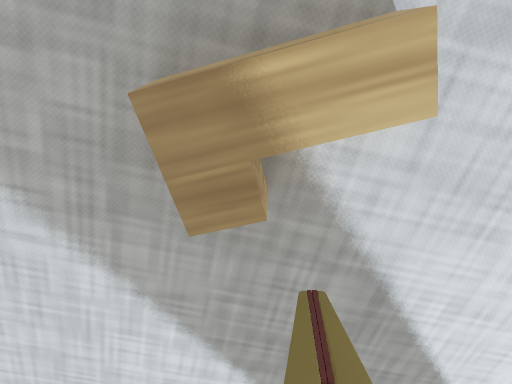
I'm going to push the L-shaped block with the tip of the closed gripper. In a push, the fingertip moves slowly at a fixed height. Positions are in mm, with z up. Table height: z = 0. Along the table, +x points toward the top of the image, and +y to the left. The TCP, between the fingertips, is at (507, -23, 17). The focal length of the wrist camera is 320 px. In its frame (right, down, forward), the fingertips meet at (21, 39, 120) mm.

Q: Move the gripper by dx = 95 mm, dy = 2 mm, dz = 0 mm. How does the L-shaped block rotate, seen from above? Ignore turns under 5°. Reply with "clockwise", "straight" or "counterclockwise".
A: counterclockwise

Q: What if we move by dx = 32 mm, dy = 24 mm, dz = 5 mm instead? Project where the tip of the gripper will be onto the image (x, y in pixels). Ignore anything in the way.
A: (245, 232)
